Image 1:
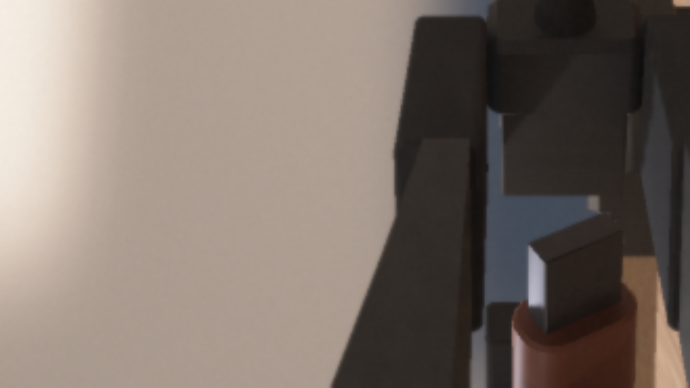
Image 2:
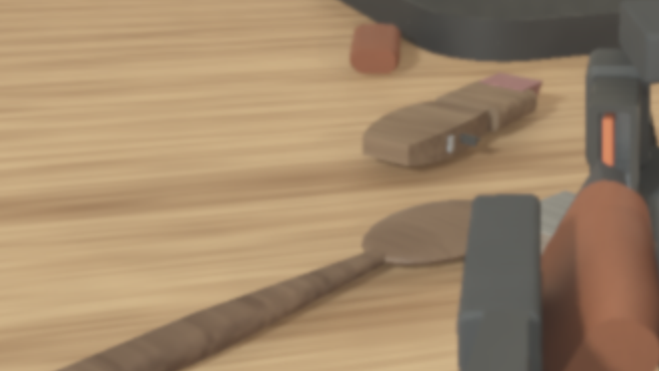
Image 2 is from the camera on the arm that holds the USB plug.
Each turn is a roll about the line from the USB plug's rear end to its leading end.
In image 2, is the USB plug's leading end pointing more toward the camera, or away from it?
away
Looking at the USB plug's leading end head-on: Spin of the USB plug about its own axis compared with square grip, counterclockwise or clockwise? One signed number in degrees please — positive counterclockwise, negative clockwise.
30
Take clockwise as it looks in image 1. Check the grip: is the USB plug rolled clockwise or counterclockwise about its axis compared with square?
counterclockwise
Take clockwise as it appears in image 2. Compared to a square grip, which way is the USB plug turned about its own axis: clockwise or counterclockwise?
clockwise
